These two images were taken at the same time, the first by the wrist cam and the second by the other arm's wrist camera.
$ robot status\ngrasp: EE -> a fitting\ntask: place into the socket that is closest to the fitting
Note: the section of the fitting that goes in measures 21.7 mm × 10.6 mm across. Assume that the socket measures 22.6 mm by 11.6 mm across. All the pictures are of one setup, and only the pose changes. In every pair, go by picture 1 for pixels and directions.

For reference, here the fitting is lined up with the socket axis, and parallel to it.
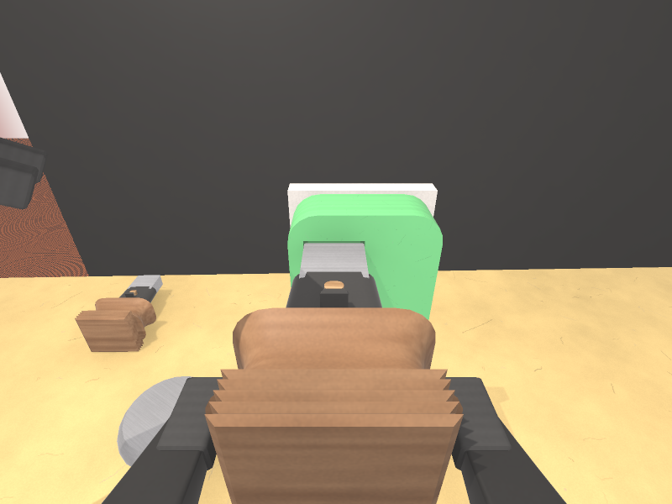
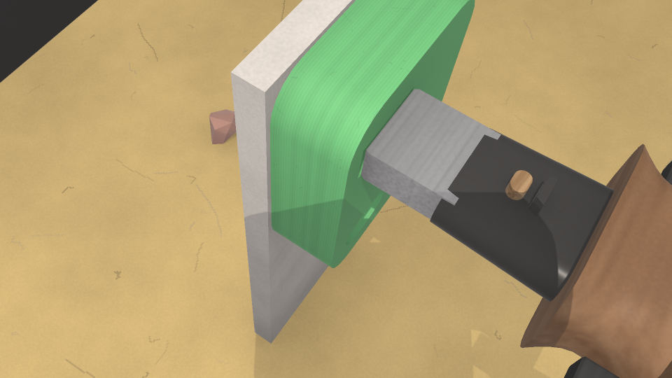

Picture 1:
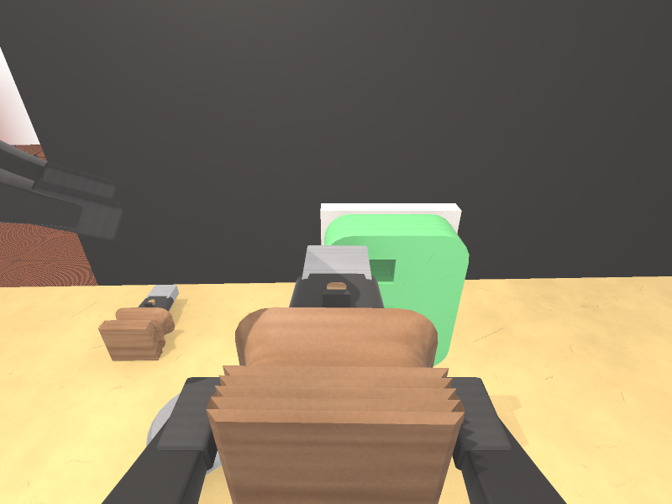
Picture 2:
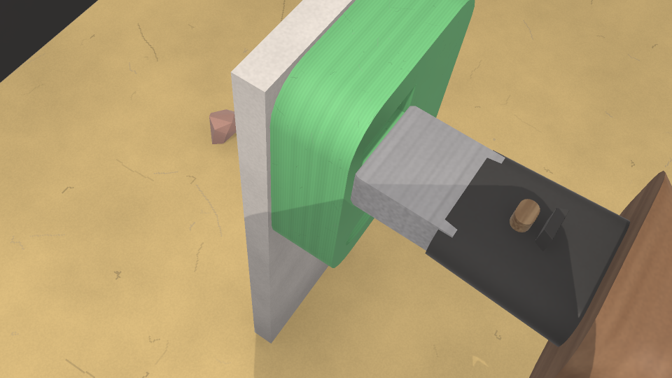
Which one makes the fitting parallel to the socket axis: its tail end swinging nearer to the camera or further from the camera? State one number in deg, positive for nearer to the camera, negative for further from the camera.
-0.2
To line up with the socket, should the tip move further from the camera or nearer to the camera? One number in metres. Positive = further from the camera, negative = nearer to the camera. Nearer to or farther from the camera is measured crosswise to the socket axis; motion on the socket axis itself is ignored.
0.0102
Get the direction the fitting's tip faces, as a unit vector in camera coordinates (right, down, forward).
[0.01, -0.49, 0.87]

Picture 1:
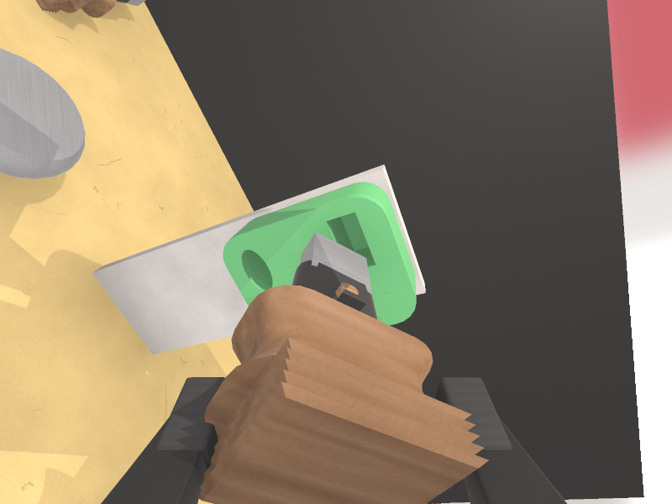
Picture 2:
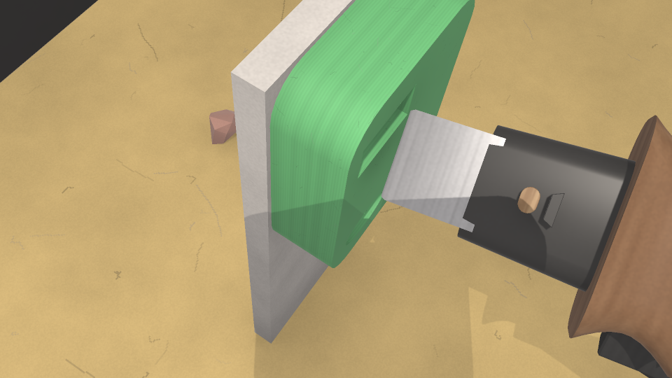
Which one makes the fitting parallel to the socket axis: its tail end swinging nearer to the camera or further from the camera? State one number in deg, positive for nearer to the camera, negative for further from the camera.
0.7
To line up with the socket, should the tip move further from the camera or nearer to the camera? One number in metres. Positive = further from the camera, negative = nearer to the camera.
-0.0048
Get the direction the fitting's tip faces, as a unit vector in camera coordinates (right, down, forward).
[0.00, -0.50, 0.86]
